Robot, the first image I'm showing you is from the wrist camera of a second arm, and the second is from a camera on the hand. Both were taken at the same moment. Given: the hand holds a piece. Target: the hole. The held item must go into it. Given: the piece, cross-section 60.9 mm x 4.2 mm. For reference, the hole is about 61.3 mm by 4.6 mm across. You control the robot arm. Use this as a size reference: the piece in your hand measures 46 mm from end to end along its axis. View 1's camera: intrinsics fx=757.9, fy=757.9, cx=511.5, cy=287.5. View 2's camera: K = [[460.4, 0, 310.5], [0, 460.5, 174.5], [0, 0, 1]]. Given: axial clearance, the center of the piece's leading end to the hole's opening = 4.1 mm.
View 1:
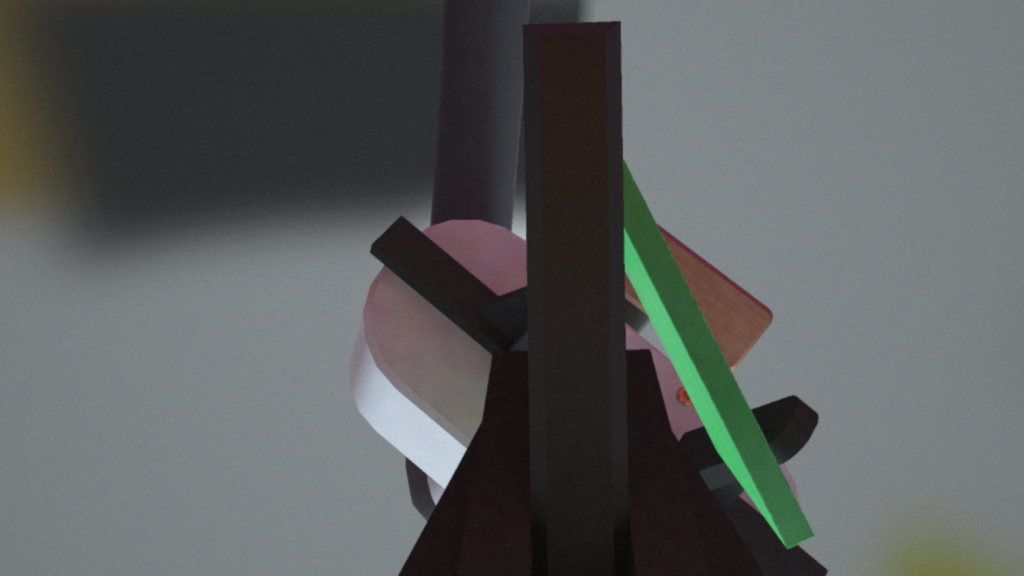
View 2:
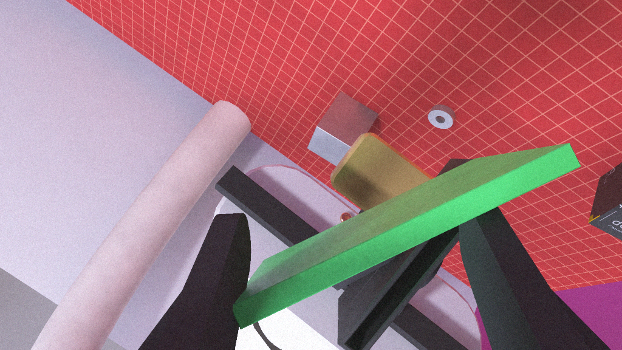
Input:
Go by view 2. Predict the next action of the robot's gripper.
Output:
Tilt the piece's tail end 2.5 degrees left and 3.4 degrees toward the bottom of the picture, pivoting on its leading end. Roll it 26.2 degrees counterclockwise, as seen from its tail end. Move the piece 13.8 mm right and 12.9 mm toward the bottom of the picture. Then slide it straight in.
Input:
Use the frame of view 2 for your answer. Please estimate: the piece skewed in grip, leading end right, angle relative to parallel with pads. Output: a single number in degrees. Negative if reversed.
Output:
-2.7
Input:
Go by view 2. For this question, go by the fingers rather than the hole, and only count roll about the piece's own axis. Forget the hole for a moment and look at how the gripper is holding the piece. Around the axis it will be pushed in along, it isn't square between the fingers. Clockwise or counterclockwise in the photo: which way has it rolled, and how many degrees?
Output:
counterclockwise, 23.2 degrees
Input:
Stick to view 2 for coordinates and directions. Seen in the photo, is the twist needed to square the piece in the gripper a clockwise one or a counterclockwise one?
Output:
It's a clockwise twist.
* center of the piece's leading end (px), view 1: [704, 351]
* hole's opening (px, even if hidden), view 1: [568, 368]
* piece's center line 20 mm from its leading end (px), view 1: [680, 331]
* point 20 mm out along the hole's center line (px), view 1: [566, 353]
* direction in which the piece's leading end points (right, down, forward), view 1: [-0.06, 0.08, -0.99]
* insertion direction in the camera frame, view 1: [-0.06, 0.01, -1.00]
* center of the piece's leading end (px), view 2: [372, 216]
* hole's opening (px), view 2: [422, 262]
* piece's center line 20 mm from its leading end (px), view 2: [382, 222]
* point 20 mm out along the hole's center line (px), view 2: [438, 282]
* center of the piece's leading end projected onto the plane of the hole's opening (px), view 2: [371, 214]
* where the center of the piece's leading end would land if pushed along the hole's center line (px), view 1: [710, 354]
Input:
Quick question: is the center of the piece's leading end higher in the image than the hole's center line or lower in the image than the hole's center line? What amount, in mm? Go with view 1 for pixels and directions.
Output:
2.0 mm higher
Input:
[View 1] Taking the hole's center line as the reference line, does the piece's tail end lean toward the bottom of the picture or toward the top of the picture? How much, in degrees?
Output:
4.2 degrees up
